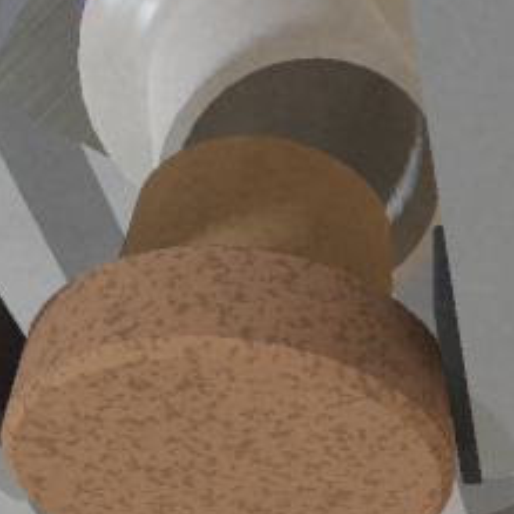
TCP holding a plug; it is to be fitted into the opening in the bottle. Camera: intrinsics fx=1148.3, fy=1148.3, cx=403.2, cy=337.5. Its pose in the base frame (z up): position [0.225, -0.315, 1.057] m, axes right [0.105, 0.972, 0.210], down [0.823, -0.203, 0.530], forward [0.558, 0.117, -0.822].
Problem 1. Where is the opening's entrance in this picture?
(311, 188)
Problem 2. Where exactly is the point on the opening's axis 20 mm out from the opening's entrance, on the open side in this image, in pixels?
(345, 289)
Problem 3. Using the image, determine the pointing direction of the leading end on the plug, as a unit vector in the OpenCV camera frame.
[0.02, -0.79, 0.62]
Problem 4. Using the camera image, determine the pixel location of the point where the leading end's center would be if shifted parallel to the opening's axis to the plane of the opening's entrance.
(256, 203)
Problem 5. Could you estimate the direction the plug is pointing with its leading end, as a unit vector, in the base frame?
[-0.30, 0.25, -0.92]
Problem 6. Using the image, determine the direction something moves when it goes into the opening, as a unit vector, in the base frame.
[0.00, 0.00, -1.00]
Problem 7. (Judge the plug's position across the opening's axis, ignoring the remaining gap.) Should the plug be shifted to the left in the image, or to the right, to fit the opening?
It should be shifted to the right.
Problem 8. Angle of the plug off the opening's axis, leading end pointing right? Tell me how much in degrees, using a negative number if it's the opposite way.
16
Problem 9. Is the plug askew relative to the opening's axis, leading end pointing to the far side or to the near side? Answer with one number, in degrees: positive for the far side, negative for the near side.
-17
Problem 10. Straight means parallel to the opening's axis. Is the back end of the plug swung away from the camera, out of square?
Yes
